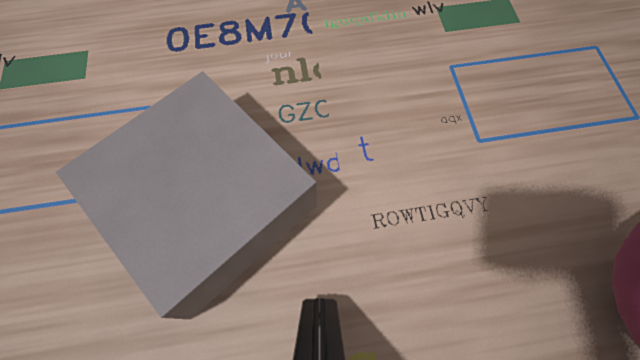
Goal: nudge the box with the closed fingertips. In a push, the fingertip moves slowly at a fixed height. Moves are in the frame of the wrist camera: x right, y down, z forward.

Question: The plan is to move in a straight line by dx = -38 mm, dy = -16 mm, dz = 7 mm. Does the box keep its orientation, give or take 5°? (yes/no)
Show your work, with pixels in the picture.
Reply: The push goes from [319, 302] to [222, 256].
In the picture, it goes mostly left.
The center of mass is at [196, 190]. Projected to the push's height, it's at [201, 195].
The push's line passes below the center of mass.
Pushing left, below the center of mass, turns it clockwise.
Answer: no
